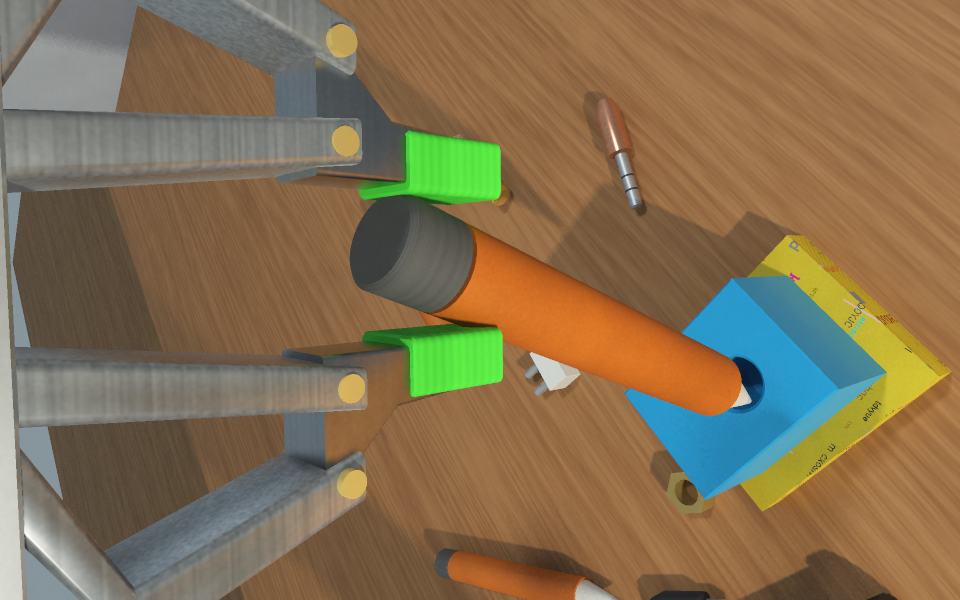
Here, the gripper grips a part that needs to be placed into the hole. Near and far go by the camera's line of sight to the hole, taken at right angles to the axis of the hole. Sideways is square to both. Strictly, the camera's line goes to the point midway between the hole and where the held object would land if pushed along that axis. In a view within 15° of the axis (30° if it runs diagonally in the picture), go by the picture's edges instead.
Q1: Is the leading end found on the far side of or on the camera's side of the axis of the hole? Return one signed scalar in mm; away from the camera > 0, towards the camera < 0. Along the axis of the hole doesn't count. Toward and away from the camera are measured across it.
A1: -15.0
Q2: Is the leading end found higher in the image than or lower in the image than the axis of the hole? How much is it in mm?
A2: 6.7 mm lower
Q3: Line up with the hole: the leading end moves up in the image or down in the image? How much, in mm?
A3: 6.7 mm up
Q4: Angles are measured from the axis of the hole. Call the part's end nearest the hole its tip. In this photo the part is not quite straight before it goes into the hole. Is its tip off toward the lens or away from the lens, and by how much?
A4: Away from the lens, 8°
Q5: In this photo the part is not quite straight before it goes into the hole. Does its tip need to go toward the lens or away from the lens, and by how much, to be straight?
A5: Toward the lens, 8°
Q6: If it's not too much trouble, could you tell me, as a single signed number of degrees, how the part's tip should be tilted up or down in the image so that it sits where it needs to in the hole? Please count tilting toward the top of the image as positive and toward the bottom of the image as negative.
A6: +18°
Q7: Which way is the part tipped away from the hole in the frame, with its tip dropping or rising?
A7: dropping
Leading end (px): (748, 400)
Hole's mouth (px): (735, 383)
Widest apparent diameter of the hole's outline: 55 px
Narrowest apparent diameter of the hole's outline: 49 px
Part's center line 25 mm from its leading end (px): (712, 384)
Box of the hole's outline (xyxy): [710, 356, 761, 410]
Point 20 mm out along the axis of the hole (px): (707, 391)
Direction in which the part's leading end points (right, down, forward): [0.69, 0.29, 0.66]
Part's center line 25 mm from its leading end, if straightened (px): (708, 413)
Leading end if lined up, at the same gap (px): (701, 392)
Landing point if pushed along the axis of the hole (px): (780, 390)
